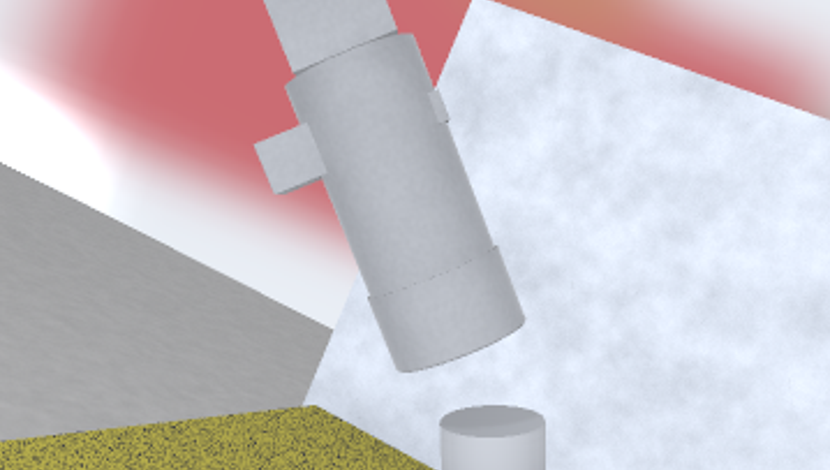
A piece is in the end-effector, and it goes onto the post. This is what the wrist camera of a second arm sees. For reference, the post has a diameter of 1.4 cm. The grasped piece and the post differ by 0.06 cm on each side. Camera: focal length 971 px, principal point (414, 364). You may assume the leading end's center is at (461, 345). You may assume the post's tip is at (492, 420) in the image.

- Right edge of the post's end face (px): (544, 419)
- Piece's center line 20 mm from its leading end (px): (405, 203)
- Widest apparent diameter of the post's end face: 105 px
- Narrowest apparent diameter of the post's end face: 32 px
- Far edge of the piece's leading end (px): (463, 333)
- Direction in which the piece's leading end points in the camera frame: [0.37, 0.92, 0.16]
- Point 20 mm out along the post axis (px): (488, 272)
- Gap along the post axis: 10 mm
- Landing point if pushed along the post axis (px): (463, 417)
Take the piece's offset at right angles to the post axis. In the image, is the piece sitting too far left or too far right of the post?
Left
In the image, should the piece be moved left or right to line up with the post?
Right
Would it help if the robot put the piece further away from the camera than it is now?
No
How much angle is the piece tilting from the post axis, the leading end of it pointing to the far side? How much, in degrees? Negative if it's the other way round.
-4
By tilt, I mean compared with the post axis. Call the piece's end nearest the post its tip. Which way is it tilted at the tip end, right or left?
right
